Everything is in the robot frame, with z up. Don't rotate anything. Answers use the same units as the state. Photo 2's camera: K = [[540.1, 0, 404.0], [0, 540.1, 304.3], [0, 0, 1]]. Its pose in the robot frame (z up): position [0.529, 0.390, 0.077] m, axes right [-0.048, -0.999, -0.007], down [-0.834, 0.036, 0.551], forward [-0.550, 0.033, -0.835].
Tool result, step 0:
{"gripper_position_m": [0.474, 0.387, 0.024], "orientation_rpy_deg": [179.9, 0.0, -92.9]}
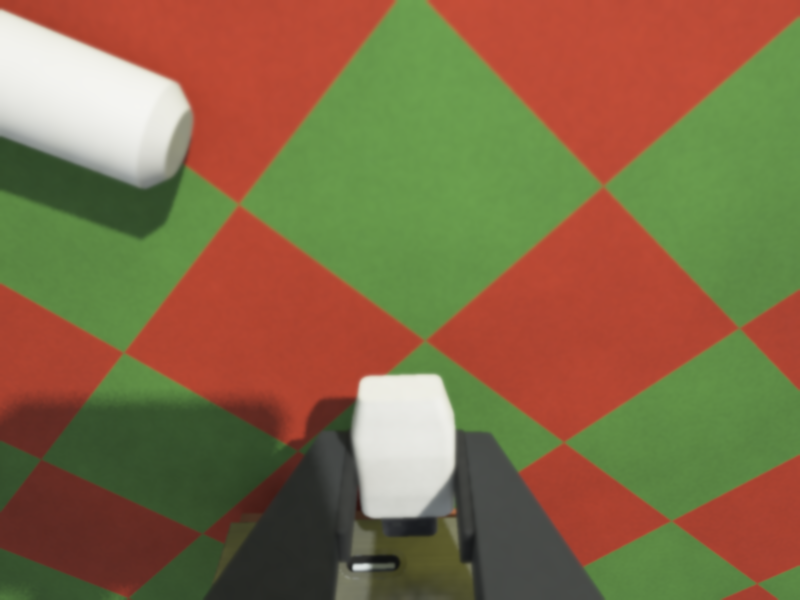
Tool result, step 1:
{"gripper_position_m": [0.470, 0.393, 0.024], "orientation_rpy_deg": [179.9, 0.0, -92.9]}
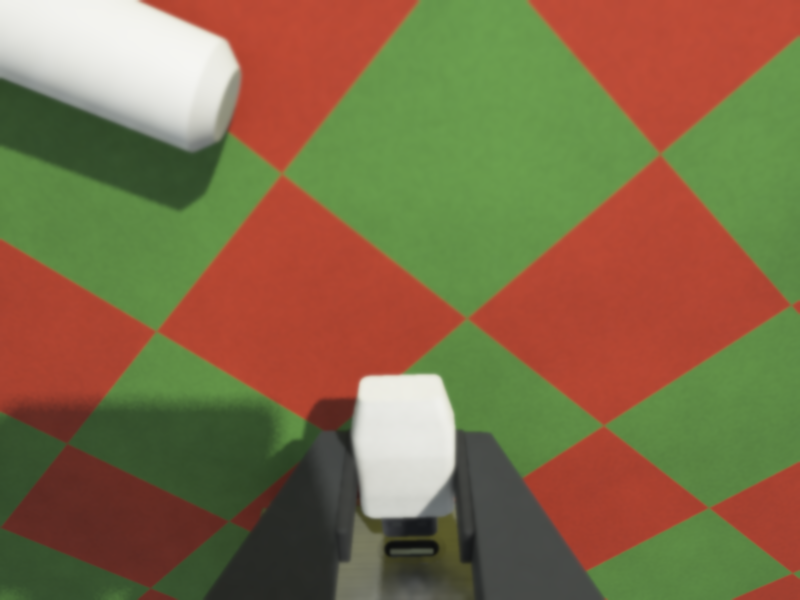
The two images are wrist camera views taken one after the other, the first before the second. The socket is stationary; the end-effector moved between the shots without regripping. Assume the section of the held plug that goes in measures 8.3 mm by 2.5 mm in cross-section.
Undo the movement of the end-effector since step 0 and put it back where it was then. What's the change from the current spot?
[0.004, -0.006, 0.000]
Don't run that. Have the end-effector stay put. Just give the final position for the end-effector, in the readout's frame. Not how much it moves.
[0.470, 0.393, 0.024]
